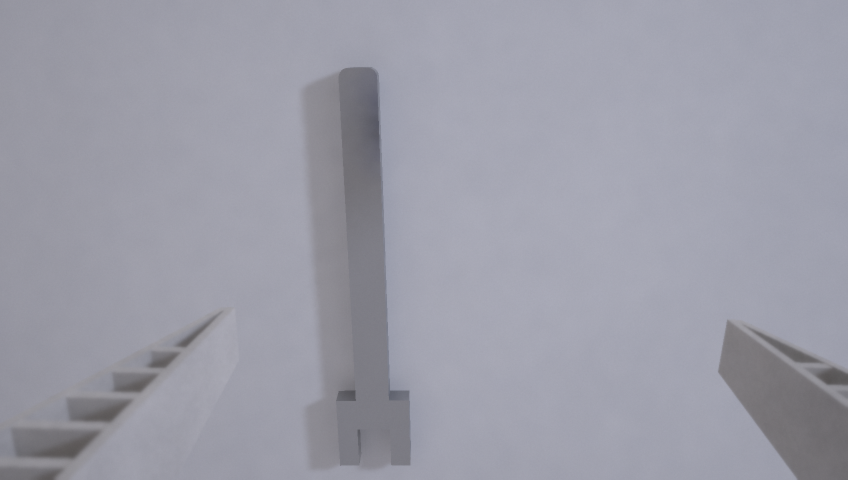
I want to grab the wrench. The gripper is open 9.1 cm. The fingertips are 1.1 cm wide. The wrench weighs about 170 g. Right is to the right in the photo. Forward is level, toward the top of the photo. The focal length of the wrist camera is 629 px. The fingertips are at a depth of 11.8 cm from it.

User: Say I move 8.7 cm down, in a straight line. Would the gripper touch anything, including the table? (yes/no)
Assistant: no

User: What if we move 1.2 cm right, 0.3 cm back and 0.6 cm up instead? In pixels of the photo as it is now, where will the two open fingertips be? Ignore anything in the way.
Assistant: (296, 362) and (804, 375)

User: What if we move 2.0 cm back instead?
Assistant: (245, 427) and (709, 439)
